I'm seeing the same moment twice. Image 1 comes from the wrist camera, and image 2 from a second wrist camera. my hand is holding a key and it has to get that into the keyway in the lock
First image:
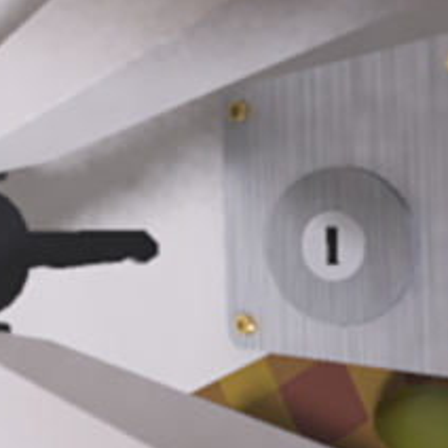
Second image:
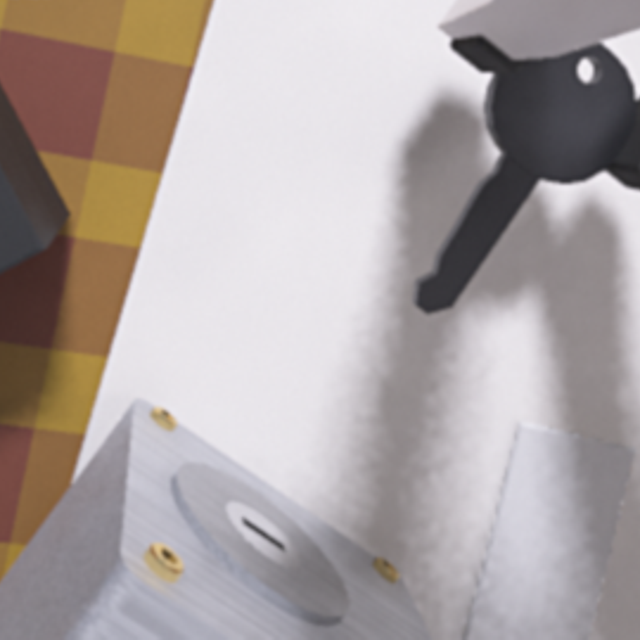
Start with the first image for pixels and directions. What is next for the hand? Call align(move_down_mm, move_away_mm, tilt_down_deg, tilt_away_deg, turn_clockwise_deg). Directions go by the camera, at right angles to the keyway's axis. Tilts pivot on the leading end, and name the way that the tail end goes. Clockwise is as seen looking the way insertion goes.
align(0.0, -0.1, 0, 0, 0)
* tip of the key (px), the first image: (154, 249)
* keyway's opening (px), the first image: (332, 245)
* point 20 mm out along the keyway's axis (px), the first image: (243, 247)
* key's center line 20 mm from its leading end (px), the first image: (58, 250)
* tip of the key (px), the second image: (419, 308)
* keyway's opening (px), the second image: (263, 534)
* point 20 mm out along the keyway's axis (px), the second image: (345, 416)
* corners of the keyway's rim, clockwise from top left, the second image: (241, 516), (283, 544), (285, 553), (242, 524)
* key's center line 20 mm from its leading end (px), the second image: (495, 200)
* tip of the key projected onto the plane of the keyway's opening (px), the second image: (263, 534)
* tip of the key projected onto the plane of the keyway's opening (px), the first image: (331, 246)
